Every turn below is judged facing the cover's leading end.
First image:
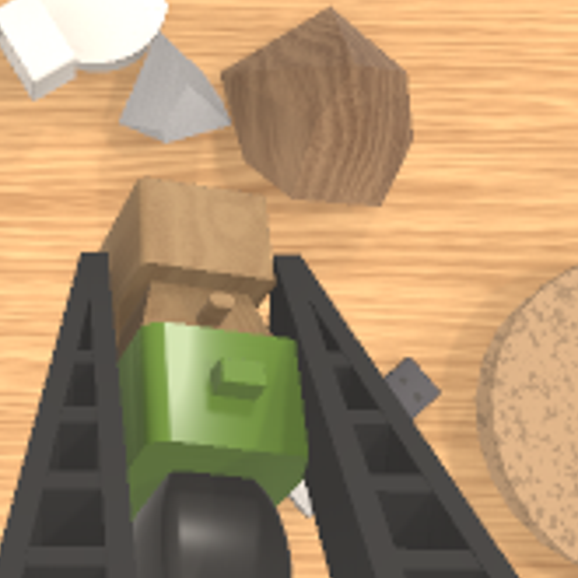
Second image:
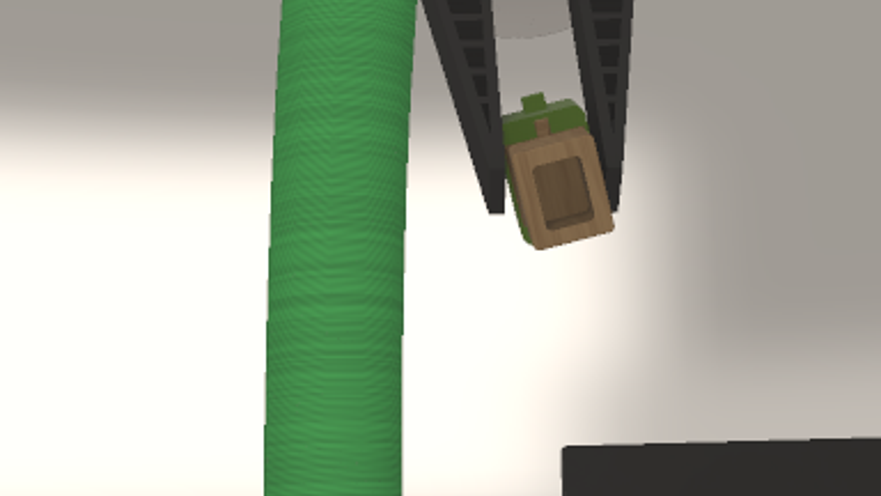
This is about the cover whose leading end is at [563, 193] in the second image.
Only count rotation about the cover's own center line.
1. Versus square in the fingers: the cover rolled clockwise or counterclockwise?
Counterclockwise
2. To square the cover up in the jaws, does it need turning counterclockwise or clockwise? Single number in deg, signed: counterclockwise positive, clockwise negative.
-14
